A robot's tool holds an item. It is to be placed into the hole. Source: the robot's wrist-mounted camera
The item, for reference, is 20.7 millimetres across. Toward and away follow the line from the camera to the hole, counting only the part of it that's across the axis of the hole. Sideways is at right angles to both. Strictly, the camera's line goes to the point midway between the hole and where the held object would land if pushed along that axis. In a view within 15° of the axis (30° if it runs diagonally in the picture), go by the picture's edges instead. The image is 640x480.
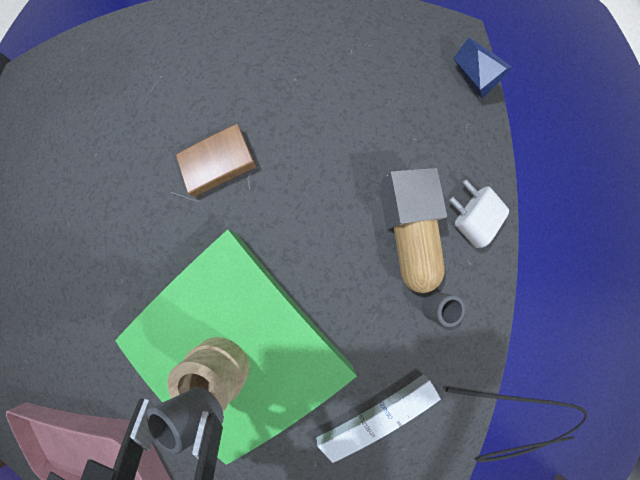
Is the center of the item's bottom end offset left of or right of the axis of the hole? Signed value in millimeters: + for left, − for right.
-8
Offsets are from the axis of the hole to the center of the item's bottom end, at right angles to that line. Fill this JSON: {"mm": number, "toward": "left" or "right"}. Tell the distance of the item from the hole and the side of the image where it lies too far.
{"mm": 8, "toward": "right"}
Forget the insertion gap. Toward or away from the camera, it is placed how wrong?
Too much toward the camera
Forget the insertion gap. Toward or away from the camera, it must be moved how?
Away from the camera
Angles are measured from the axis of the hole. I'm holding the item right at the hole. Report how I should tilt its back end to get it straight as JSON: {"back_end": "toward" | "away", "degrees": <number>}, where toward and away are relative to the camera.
{"back_end": "toward", "degrees": 14}
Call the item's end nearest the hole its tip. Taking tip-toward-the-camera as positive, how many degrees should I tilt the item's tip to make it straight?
-14 degrees
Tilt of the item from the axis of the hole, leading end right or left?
Right
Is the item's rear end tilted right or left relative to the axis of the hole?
Left
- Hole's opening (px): [196, 392]
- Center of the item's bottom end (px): [205, 407]
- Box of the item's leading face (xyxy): [189, 387, 223, 427]
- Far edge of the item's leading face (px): [198, 418]
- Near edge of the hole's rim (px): [206, 379]
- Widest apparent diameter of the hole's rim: 42 px
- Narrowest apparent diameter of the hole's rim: 32 px
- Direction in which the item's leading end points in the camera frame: [0.34, 0.07, 0.94]
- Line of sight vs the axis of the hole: 35 degrees
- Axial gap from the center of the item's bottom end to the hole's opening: 15 mm
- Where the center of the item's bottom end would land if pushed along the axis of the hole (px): [215, 394]
